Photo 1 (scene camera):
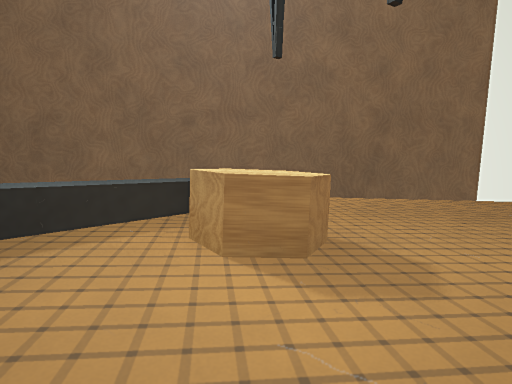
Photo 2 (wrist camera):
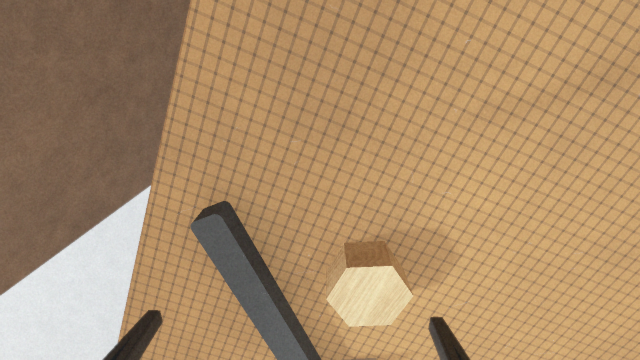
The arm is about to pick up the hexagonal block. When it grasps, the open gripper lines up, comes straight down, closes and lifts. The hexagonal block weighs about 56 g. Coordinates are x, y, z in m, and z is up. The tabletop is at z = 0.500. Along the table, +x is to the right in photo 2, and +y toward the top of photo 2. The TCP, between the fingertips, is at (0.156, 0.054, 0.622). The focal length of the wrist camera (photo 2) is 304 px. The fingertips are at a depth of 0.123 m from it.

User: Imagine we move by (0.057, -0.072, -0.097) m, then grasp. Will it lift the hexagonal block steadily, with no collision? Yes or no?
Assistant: Yes

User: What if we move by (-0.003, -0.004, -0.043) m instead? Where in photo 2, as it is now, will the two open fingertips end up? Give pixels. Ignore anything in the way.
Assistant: (196, 259) and (396, 264)

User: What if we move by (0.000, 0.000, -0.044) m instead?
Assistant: (202, 251) and (403, 256)
